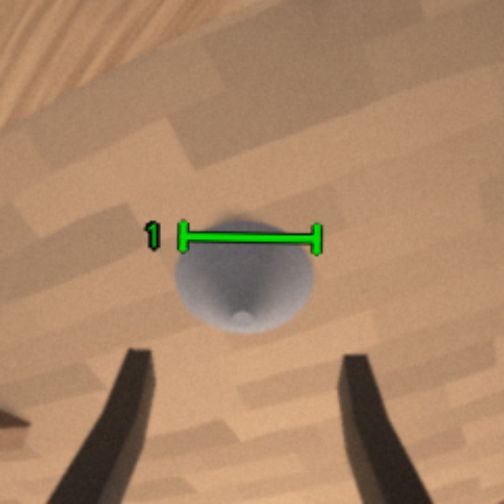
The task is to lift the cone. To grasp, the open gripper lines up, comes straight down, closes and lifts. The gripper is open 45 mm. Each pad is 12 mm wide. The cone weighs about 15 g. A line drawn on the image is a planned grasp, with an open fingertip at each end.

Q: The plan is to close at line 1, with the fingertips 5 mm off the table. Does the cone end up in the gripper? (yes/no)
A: no
